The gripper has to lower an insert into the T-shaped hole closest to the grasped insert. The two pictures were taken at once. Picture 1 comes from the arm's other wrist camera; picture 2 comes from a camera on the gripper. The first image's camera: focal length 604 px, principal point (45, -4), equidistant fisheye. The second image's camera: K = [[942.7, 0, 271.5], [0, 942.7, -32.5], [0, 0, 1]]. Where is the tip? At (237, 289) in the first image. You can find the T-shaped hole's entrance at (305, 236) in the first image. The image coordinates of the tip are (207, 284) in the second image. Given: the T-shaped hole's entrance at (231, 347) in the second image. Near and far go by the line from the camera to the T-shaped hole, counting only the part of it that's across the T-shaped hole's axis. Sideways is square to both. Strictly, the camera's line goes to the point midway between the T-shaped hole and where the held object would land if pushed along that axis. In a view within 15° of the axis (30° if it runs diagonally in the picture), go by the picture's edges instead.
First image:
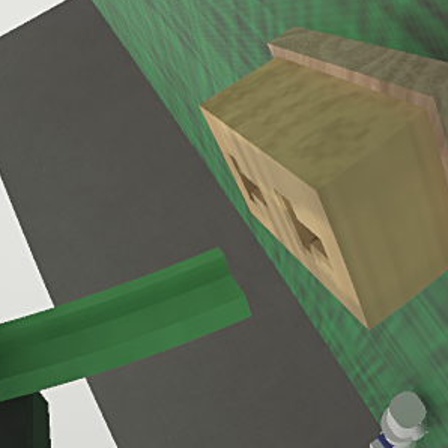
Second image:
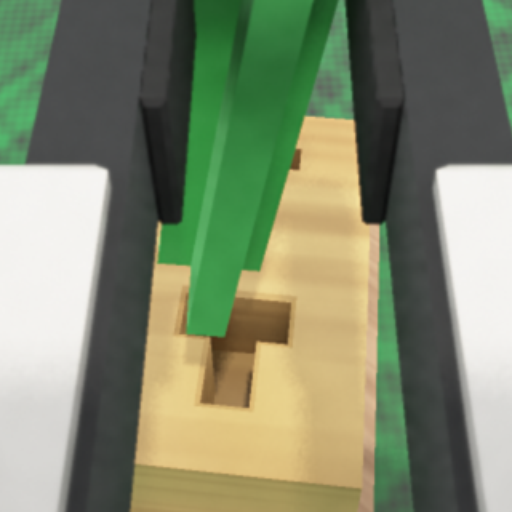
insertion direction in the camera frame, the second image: [0.00, 0.72, 0.70]

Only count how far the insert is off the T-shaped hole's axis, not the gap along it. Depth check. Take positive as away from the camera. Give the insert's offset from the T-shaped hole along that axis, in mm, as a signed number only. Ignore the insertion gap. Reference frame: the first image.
+2.3

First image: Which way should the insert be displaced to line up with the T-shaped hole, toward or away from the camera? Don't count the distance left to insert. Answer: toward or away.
toward
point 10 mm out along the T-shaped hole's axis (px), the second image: (229, 312)
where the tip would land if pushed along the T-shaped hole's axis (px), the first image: (308, 244)
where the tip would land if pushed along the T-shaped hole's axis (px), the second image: (213, 338)
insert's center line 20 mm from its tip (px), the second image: (228, 192)

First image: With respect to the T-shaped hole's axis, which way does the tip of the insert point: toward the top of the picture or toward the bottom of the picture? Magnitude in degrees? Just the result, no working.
8° down

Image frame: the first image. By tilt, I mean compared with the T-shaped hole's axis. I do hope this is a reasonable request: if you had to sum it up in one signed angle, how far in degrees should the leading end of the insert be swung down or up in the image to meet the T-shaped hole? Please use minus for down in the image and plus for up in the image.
+8°
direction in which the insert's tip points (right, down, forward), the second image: [-0.15, 0.72, 0.67]

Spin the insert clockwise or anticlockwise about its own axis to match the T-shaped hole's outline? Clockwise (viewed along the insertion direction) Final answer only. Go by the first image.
clockwise
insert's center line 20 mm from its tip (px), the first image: (130, 331)
